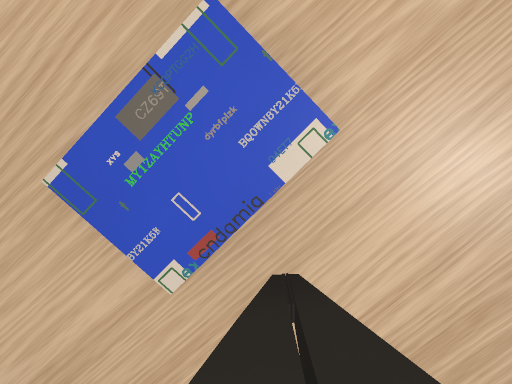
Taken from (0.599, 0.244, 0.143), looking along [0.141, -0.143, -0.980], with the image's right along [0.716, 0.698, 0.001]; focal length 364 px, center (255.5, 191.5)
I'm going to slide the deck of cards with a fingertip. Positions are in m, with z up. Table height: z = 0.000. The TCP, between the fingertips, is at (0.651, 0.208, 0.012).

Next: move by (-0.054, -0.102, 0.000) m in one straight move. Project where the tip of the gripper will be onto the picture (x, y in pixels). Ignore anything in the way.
(13, 362)

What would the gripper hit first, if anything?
Nothing
